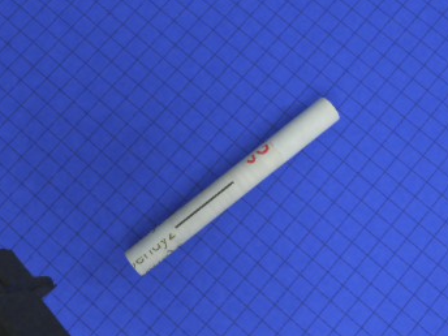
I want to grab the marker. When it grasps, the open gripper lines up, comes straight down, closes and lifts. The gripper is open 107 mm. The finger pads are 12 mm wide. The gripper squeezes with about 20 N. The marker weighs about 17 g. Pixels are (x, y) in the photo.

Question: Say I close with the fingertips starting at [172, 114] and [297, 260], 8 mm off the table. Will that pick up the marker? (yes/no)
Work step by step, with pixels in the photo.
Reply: Way in: clear.
The fingers overlap it by 8 mm from their tips.
Width at the pads: 15 mm
Once gripped, the pads press on it head-on.
Weight: about 17 g
Center of mass: [234, 184], 1 mm horizontally from the middle of where it's gripped
The pads can hold that.
Answer: yes
